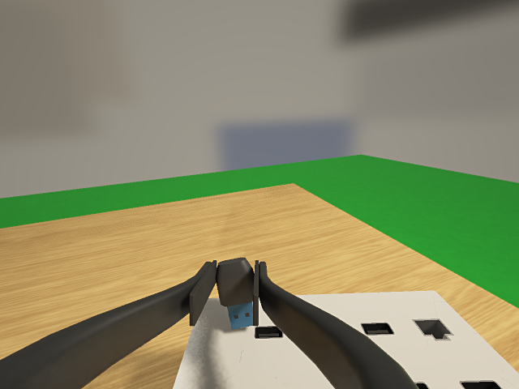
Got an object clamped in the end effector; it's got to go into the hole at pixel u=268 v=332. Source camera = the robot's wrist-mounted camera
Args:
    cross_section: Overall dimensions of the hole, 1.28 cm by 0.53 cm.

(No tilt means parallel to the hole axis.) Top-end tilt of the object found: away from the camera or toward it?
The top end is tilted 19° away from the camera.
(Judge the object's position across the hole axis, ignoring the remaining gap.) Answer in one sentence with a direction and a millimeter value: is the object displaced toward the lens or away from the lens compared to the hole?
It is displaced 1.6 mm away from the lens.
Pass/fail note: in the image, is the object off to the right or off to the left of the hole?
Off to the left
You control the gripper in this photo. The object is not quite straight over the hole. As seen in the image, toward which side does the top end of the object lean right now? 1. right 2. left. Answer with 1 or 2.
2
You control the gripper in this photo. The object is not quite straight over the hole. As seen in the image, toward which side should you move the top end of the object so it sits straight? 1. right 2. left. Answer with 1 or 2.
1
